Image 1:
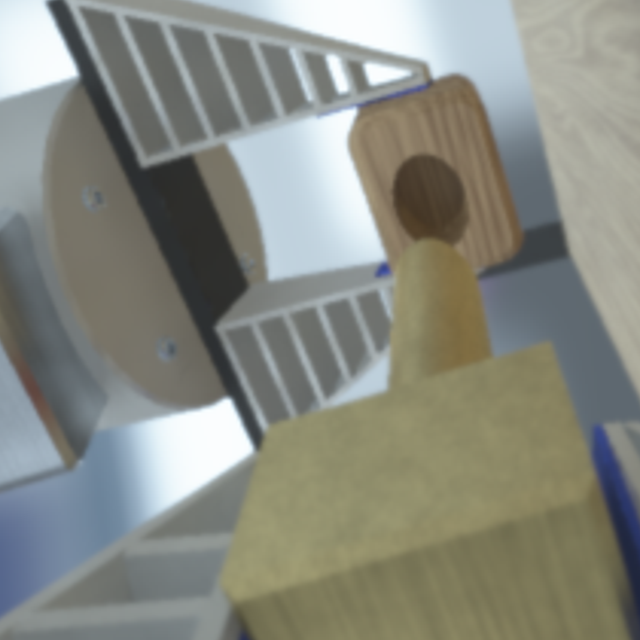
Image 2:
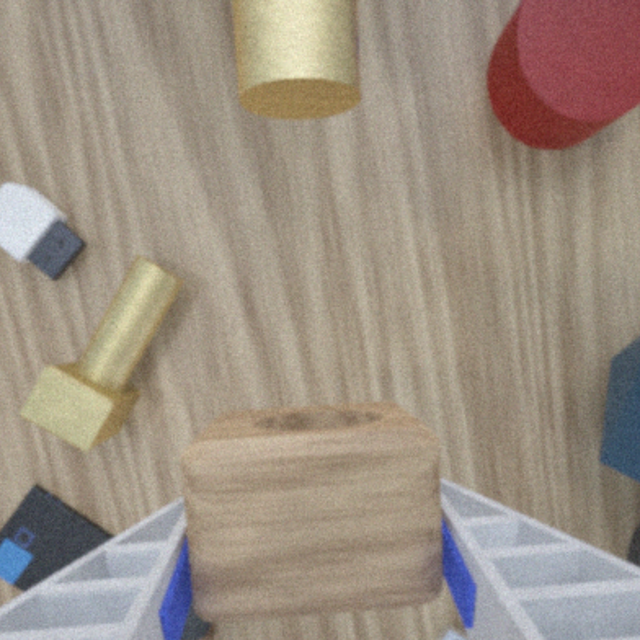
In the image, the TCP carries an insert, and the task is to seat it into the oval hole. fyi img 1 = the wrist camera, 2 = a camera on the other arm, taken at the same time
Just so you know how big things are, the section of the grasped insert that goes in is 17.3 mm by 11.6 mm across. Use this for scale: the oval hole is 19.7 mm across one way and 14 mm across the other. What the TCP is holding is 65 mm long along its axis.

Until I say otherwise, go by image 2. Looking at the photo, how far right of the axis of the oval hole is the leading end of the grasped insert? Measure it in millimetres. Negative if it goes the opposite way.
0.0
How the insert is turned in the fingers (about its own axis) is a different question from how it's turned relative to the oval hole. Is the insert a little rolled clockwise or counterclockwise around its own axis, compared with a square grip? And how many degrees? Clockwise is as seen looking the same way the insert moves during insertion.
14 degrees counterclockwise
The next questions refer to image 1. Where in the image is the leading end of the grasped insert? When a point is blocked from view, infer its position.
[439, 296]
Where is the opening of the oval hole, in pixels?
[431, 203]
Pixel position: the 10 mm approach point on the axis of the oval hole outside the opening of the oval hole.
[432, 219]
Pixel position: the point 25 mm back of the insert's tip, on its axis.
[444, 384]
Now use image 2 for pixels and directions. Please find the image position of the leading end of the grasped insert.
[300, 100]
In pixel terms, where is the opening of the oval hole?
[318, 419]
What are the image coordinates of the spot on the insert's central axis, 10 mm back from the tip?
[296, 24]
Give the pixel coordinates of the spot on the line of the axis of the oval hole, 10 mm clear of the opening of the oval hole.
[314, 353]
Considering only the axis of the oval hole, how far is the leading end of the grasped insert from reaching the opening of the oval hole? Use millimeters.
46.0 mm
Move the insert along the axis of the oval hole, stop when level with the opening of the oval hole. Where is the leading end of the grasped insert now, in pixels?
[318, 419]
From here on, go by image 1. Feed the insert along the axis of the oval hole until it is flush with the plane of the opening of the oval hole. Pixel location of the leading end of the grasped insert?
[432, 202]
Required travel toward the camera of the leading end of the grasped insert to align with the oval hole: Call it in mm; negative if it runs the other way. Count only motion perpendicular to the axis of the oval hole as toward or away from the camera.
-0.1
